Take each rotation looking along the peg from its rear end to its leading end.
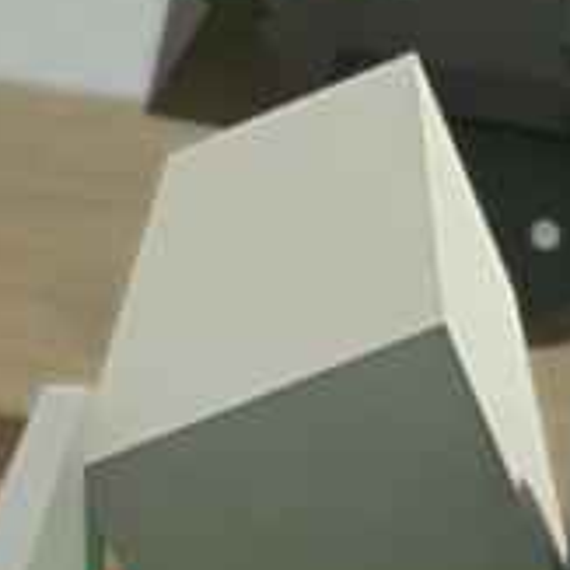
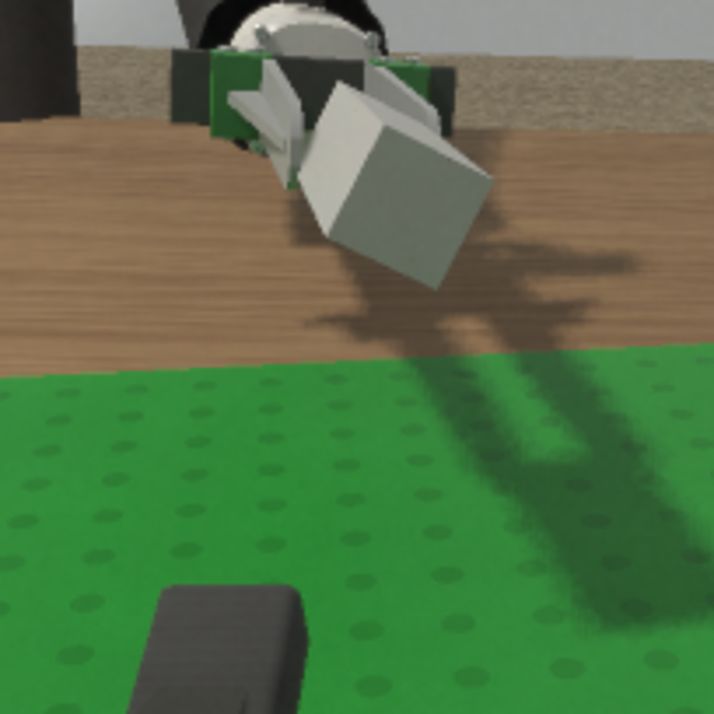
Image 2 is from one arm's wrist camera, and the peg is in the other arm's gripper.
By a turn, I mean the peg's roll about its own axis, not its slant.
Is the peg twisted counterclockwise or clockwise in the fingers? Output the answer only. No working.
Counterclockwise
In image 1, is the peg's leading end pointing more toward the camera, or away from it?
Away
